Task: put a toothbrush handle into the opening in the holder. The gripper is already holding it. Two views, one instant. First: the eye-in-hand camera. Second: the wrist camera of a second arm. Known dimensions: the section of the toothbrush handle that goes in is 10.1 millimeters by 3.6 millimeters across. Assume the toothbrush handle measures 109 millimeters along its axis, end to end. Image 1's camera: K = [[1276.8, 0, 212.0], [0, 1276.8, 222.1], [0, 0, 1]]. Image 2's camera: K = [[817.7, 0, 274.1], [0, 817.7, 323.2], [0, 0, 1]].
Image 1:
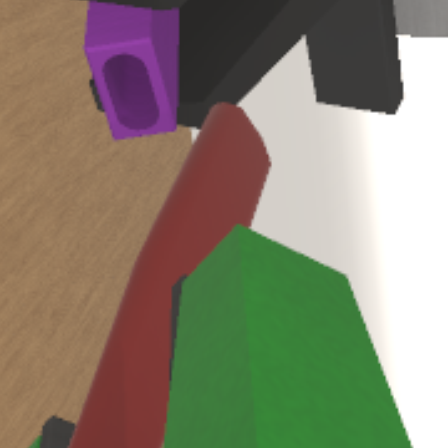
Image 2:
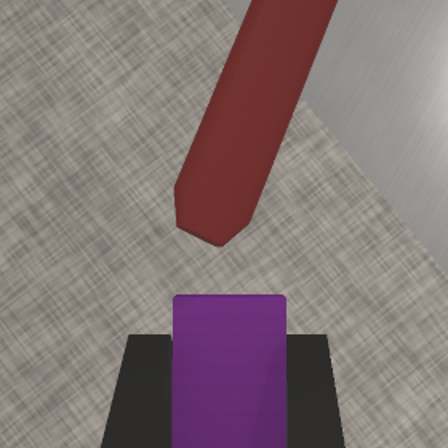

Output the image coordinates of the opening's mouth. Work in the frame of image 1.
(131, 93)
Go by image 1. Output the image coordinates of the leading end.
(244, 127)
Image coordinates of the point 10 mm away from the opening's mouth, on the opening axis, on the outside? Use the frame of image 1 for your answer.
(128, 148)
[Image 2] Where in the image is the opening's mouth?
(231, 296)
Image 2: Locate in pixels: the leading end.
(199, 236)
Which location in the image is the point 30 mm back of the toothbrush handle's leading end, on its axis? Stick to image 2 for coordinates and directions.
(288, 17)
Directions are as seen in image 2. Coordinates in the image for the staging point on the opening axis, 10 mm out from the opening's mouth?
(231, 222)
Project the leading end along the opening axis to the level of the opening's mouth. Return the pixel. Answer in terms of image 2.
(199, 287)
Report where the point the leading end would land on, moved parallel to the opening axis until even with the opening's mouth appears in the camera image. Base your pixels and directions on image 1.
(243, 95)
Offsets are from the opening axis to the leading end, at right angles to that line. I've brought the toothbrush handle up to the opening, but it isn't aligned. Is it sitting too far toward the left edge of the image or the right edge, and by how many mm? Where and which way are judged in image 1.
The right edge, 13.5 mm
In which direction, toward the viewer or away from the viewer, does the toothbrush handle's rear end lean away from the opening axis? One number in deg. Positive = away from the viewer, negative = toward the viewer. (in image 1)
-19
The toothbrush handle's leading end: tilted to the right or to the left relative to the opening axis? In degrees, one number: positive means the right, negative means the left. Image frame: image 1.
11
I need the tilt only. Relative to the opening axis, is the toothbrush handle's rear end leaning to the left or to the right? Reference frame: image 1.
Left
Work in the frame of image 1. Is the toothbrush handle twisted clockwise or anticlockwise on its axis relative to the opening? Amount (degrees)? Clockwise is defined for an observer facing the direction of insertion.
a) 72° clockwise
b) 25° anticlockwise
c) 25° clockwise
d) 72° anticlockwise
b
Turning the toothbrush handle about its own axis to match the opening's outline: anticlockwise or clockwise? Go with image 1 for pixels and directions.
Clockwise
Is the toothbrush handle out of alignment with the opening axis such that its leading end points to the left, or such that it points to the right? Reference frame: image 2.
Left
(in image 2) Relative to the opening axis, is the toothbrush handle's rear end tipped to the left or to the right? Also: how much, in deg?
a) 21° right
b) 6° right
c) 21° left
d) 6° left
a
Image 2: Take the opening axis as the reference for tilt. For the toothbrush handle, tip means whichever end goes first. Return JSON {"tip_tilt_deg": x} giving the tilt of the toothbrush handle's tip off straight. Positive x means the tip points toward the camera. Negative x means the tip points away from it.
{"tip_tilt_deg": 5}
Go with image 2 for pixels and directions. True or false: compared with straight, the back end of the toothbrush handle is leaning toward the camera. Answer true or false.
false
